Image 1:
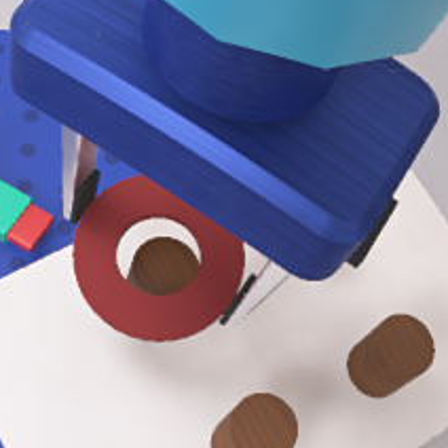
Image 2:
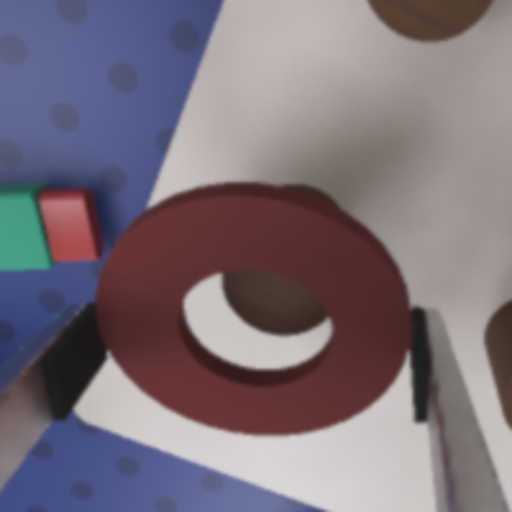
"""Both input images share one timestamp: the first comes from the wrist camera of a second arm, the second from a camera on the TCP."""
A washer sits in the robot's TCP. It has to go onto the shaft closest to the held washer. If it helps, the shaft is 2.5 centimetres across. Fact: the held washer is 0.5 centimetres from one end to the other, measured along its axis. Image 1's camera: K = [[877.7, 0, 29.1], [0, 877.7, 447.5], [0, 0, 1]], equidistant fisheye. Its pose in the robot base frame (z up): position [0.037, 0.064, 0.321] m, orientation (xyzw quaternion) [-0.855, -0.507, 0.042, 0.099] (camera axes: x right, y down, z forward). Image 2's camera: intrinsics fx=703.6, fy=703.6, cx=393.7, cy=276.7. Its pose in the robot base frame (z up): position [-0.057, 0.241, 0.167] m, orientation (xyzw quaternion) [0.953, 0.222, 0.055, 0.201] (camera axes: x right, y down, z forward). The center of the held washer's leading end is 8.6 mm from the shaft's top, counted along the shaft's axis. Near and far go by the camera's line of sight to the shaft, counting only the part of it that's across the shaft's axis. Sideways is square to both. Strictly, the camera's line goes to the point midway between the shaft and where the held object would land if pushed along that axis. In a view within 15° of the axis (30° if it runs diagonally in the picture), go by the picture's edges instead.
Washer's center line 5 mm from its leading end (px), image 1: (159, 254)
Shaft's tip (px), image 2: (281, 283)
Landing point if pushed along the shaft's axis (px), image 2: (266, 296)
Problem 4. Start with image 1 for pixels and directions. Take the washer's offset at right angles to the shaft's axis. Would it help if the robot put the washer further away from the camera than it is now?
Yes
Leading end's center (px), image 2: (259, 314)
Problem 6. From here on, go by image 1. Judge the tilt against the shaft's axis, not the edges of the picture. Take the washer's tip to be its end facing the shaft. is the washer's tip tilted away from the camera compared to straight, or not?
yes
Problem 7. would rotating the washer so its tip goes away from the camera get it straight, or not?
no
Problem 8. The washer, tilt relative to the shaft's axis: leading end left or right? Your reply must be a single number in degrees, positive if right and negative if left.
3
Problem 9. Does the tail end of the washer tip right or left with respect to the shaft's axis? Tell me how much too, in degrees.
3° left
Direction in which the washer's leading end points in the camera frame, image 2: [0.00, -0.59, 0.81]
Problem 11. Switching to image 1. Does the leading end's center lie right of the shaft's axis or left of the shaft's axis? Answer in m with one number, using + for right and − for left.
-0.0038
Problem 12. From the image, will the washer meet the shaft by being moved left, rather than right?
No
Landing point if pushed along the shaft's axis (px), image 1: (154, 268)
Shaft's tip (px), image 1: (166, 267)
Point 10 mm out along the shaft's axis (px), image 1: (171, 255)
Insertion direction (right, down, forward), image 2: [-0.02, -0.41, 0.91]
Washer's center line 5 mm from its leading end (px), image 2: (256, 331)
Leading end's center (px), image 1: (158, 258)
